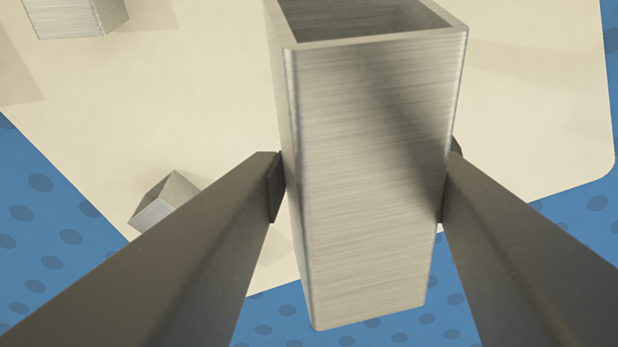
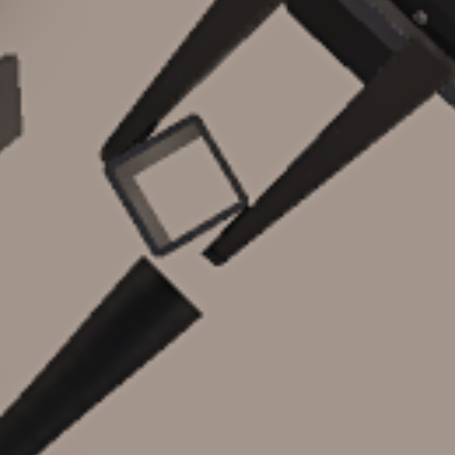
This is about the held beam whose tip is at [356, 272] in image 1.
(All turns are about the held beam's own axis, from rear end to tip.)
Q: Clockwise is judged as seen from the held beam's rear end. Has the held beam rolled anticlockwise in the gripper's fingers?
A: yes
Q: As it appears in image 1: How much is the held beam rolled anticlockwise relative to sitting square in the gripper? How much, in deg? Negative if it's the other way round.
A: 15.8
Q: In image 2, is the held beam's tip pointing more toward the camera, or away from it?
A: toward
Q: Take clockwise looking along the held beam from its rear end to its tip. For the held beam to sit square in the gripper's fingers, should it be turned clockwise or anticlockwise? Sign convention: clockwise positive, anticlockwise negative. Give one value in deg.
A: 15.8
